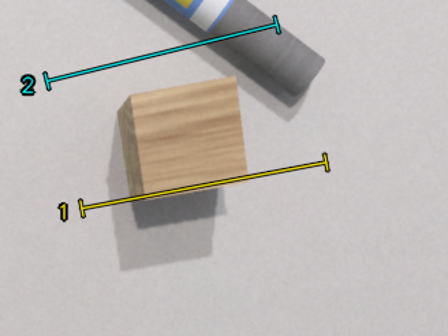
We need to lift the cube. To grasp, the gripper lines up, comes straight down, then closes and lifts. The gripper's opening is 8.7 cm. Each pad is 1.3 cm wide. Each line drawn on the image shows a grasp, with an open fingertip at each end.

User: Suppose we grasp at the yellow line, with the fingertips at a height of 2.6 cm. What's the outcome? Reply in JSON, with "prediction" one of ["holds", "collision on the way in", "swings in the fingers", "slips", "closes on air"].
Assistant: {"prediction": "holds"}
